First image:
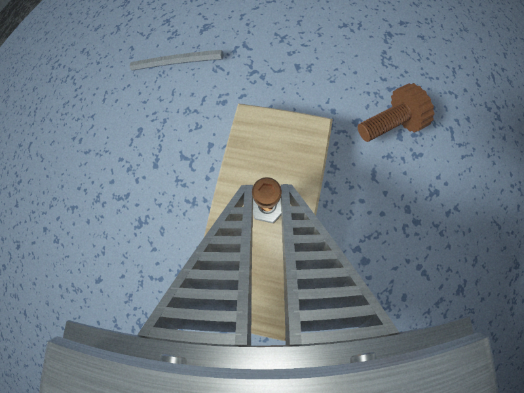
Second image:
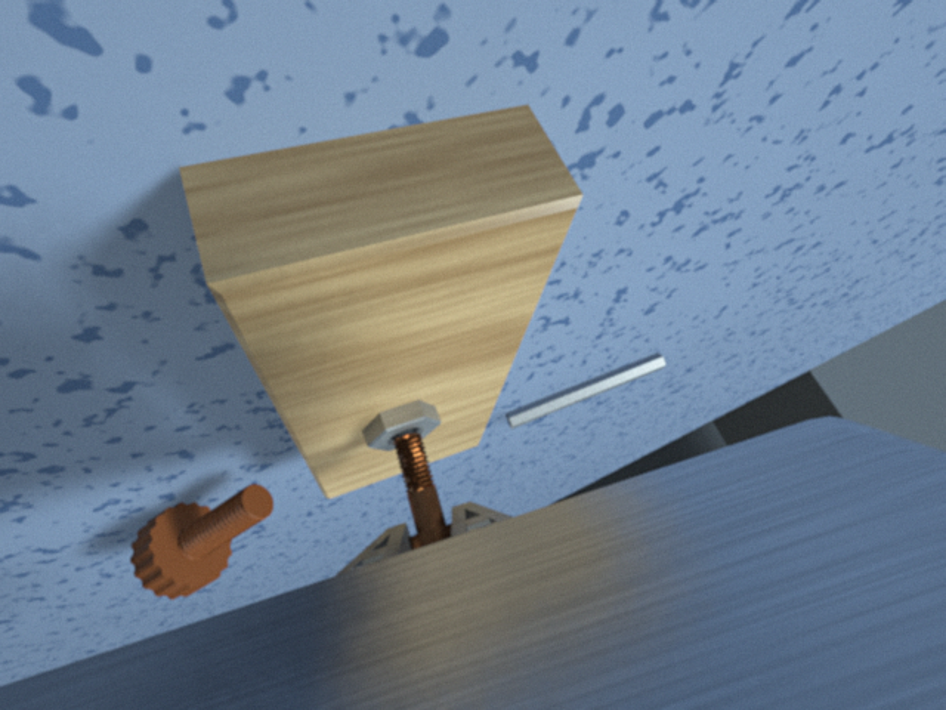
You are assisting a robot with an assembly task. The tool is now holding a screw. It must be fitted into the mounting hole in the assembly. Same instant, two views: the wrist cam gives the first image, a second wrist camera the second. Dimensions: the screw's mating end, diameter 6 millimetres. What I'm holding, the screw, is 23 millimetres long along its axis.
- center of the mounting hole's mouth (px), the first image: [267, 204]
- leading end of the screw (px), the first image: [266, 204]
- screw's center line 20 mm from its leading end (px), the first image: [266, 193]
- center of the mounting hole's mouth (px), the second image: [405, 436]
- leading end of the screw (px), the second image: [407, 437]
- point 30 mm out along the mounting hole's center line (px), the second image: [460, 588]
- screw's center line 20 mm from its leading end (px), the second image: [434, 539]
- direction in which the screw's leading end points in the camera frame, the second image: [-0.30, -0.89, 0.33]
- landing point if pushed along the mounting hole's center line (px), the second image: [406, 435]
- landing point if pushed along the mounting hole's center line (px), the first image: [267, 204]
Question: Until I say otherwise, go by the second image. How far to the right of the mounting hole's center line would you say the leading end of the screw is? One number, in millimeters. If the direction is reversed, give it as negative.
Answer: 0.1
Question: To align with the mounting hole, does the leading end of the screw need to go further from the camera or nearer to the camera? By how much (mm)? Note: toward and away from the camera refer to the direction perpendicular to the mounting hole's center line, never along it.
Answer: nearer, 0.1 mm
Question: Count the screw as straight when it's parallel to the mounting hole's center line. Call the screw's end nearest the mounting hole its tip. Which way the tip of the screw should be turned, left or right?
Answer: It should be turned to the left.
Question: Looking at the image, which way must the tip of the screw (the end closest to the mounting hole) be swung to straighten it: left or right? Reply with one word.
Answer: left
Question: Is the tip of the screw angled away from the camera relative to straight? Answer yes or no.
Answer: no
